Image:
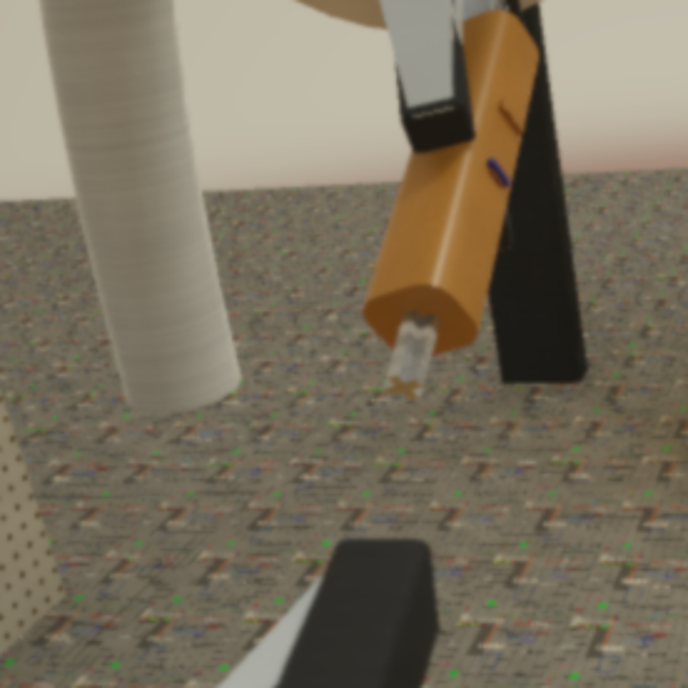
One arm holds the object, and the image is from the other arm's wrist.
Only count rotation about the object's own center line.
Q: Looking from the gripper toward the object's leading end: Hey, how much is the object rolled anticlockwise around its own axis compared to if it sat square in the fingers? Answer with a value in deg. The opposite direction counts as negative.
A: -18
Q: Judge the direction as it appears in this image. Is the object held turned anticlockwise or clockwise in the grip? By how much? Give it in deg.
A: anticlockwise, 18°
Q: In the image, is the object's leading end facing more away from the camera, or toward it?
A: toward
